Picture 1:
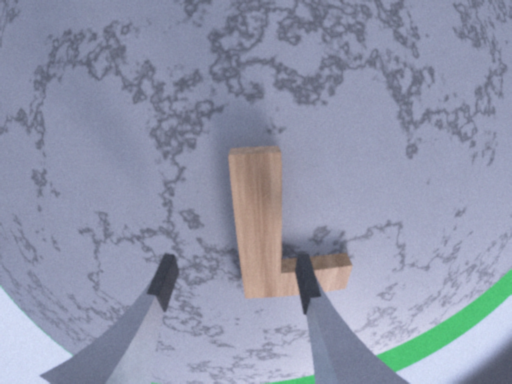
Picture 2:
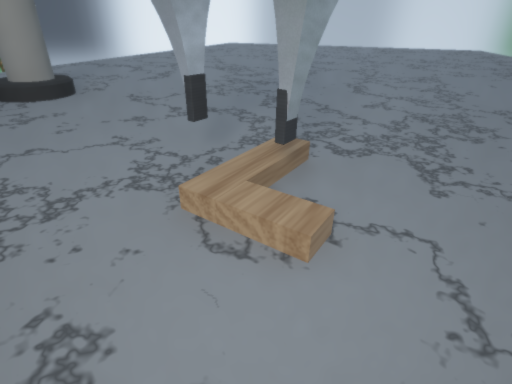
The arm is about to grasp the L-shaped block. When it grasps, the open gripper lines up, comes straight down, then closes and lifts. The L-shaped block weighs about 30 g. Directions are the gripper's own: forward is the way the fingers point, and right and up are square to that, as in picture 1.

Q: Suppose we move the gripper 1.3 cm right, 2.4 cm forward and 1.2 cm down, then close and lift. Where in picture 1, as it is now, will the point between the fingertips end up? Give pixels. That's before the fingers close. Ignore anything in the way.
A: (259, 252)

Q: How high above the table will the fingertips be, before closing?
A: 0.6 cm

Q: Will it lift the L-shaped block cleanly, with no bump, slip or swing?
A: Yes

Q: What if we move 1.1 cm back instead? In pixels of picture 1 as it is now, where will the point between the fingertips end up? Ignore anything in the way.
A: (233, 281)
